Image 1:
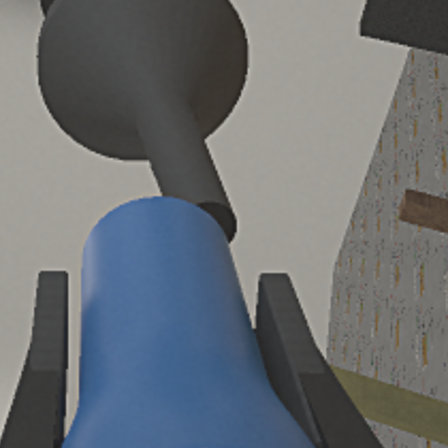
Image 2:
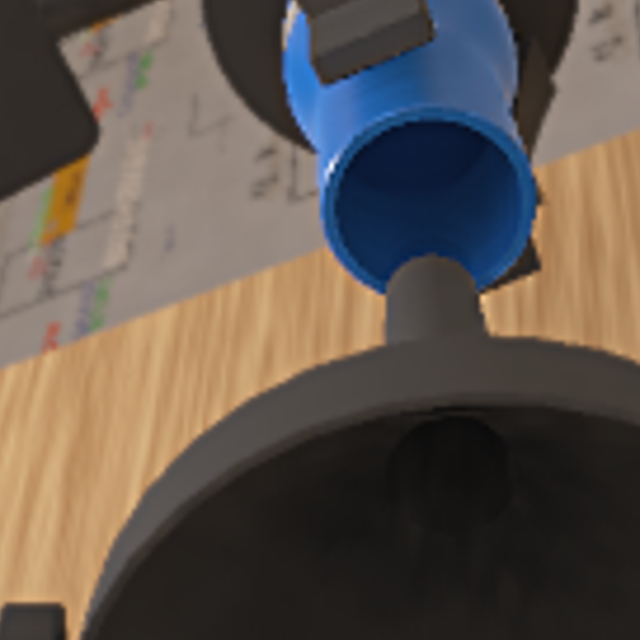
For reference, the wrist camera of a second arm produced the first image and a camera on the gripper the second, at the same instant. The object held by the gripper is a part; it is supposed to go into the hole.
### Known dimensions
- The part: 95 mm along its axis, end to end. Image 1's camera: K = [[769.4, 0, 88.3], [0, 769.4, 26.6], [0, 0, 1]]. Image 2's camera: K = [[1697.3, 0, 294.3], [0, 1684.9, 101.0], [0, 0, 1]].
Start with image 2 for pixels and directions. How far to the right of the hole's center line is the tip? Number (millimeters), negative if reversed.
-1.9
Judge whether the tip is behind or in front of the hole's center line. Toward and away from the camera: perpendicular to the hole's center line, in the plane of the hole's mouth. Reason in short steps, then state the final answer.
Image 2: tip at (431, 298), hole at (429, 207)
Image 1: tip at (207, 228), hole at (156, 260)
Let g be the gap along the axis, d the offset away from image 2's camera, and s the offset to the right in image 2
s ≈ -1.9 mm
In image 2 it looks 11.4 mm out along the axis: 0.39 g + 0.92 d + 0.01 s = 11.4
In image 1 it looks 4.8 mm out along the axis: 0.57 g + 0.07 d - 0.82 s = 4.8
Solving: g = 4.4 mm, d = 10.6 mm
=> behind
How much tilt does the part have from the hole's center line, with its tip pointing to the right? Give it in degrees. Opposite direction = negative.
1
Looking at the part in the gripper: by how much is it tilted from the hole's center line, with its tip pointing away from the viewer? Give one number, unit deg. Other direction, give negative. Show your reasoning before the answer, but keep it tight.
If it were straight, the part would be seen about 26° from end-on
It's seen about 22° from end-on
Its tail end leans 26 - 22 = 4° toward the viewer, so its tip points away from the viewer
=> 4
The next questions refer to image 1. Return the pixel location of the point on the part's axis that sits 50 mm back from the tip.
(163, 116)
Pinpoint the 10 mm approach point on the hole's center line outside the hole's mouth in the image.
(152, 230)
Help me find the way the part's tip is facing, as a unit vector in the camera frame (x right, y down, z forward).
[0.07, 0.31, -0.95]
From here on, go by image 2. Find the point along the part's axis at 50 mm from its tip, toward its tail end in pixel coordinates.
(453, 488)
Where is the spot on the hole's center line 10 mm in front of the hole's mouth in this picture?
(435, 239)
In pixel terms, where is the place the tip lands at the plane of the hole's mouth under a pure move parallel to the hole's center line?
(428, 283)
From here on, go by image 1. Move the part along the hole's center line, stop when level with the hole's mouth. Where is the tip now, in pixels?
(210, 241)
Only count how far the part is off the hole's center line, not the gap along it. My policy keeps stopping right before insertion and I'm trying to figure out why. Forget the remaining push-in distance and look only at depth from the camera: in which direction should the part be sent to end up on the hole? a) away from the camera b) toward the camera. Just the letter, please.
a
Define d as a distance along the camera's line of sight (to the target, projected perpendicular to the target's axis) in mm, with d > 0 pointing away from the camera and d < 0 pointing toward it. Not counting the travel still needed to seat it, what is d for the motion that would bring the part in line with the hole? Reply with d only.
2.1
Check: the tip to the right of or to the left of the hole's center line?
right
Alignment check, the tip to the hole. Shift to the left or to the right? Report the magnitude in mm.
left, 10.5 mm
